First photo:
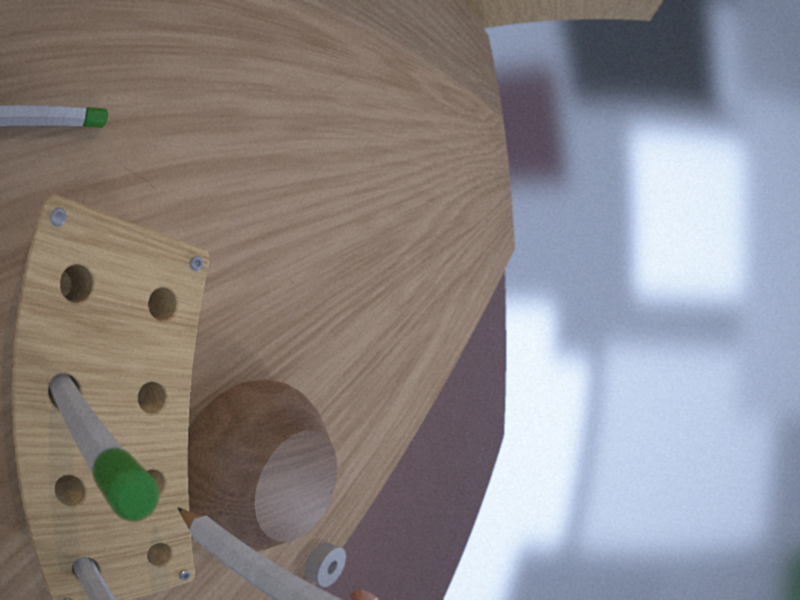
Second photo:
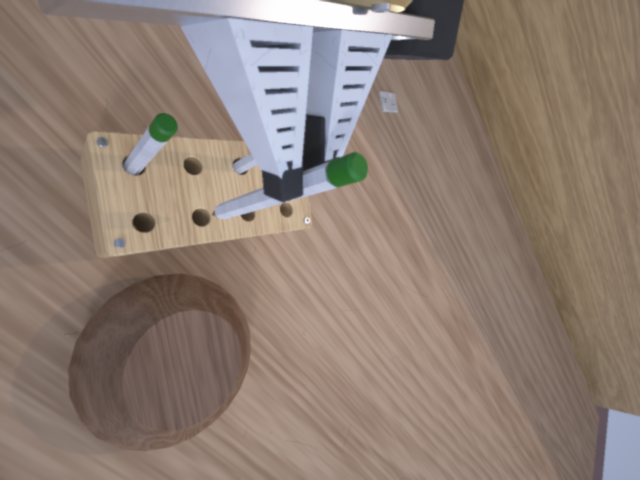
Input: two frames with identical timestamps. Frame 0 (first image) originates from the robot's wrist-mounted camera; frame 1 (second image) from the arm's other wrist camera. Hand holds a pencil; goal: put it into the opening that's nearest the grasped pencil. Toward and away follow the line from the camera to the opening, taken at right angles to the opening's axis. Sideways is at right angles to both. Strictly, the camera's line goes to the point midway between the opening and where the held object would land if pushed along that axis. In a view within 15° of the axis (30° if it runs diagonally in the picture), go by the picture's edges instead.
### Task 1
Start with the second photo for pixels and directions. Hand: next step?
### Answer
It's lined up and straight, so push it straight in.
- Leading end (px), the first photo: (178, 508)
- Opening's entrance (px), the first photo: (152, 484)
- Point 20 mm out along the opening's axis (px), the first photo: (182, 513)
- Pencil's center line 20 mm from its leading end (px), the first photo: (219, 542)
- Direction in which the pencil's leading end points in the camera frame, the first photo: [-0.90, -0.04, 0.44]
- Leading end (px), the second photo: (212, 214)
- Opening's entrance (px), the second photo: (201, 217)
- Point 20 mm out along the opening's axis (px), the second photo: (215, 212)
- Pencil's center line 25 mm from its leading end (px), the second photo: (233, 207)
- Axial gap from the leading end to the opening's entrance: 16.3 mm
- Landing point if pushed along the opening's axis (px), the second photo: (201, 218)
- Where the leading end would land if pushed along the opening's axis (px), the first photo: (154, 484)
